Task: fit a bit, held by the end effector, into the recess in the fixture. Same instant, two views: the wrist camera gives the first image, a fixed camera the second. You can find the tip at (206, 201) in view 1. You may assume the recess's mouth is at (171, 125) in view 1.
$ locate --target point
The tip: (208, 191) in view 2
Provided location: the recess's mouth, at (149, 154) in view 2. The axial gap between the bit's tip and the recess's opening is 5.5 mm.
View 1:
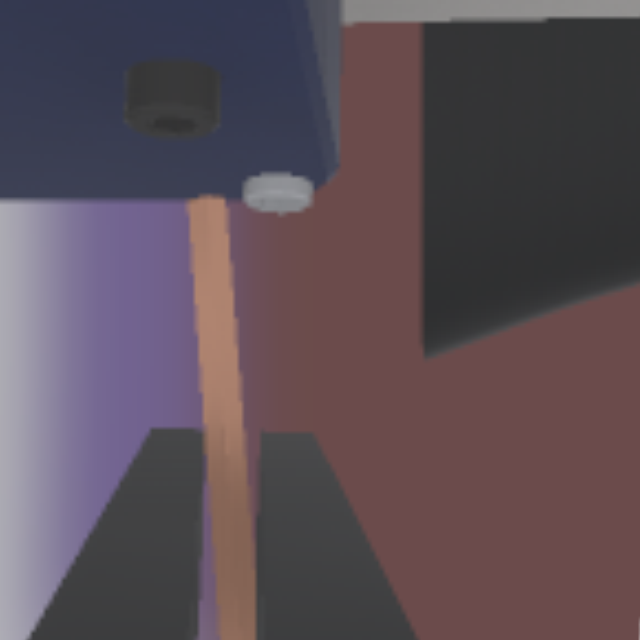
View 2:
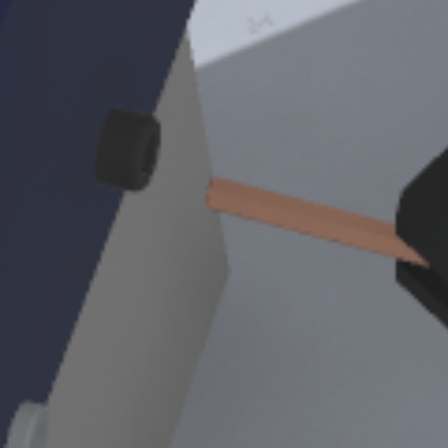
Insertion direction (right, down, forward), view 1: [0.03, -0.98, 0.22]
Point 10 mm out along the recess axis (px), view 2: (259, 178)
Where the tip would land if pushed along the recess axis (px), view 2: (149, 179)
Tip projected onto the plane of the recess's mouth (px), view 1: (209, 129)
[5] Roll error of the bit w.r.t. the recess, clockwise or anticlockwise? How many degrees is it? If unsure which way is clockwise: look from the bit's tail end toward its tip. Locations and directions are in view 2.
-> Unclear from this view: probably between 19° clockwise and 12° anticlockwise. A closer look or another angle would help.
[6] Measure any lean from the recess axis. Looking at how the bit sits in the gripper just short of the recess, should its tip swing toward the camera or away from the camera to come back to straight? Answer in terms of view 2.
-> Its tip should swing 6° away from the camera.
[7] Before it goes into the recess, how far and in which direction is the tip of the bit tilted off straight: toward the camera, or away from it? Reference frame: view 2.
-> 6° toward the camera
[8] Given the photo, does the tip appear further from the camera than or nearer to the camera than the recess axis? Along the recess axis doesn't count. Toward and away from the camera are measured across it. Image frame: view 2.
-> Further
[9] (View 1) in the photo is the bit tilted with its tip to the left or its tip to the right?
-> left
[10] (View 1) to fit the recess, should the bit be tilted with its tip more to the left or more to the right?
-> right
